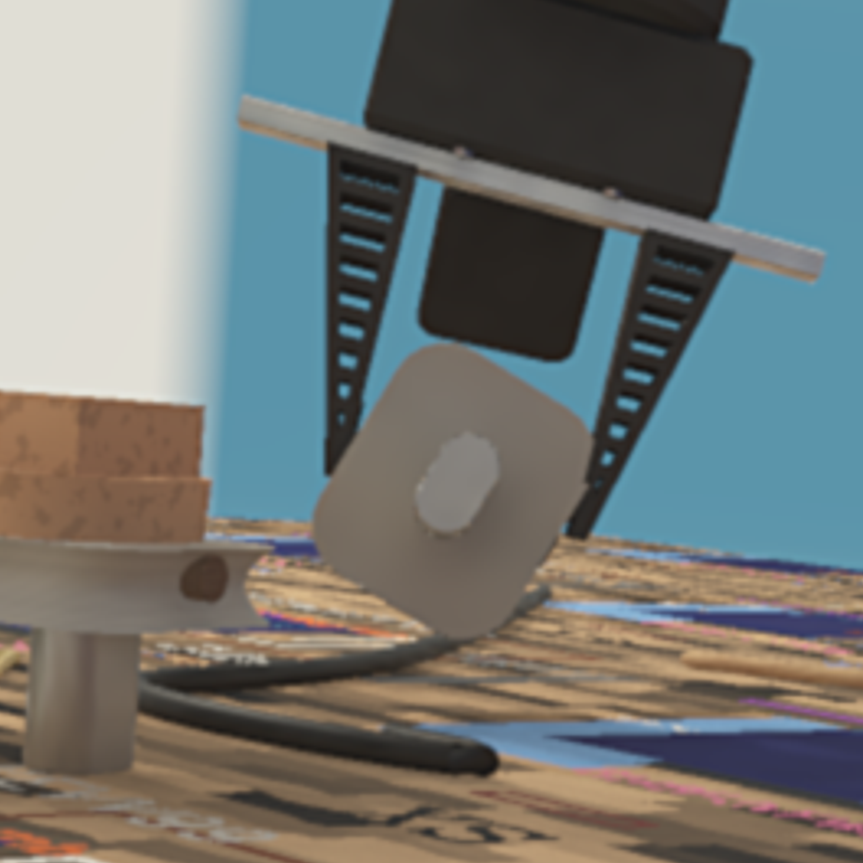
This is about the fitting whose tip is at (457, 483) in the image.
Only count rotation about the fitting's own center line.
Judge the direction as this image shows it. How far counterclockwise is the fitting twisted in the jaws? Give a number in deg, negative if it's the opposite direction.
-17
